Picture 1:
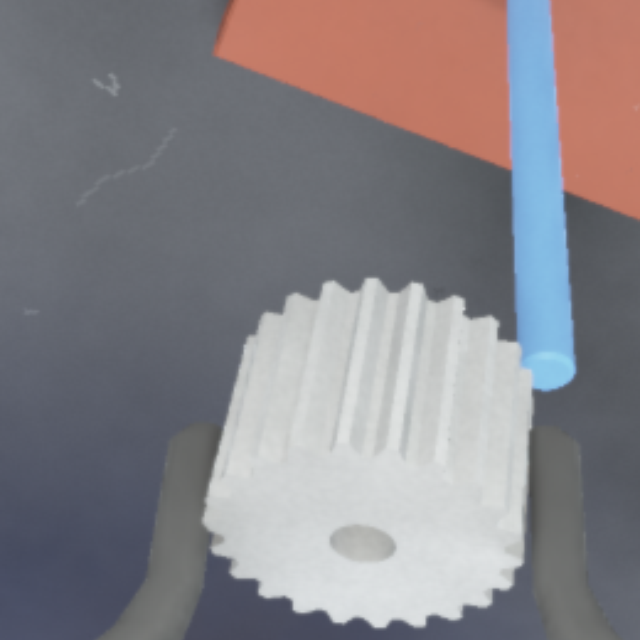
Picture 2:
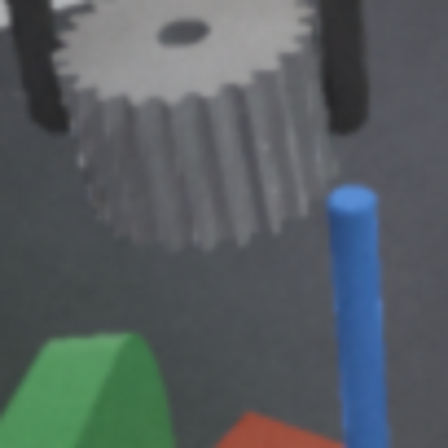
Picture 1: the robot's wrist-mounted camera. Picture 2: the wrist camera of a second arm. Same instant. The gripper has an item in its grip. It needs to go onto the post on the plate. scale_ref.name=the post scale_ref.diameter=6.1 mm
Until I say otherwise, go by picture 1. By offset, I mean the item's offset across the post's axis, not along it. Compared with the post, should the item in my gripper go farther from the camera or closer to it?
It should go farther from the camera.
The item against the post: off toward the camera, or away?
toward the camera
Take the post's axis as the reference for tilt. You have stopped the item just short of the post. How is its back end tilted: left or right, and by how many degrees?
Left, 5°
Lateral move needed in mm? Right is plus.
17 mm
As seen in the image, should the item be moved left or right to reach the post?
Right
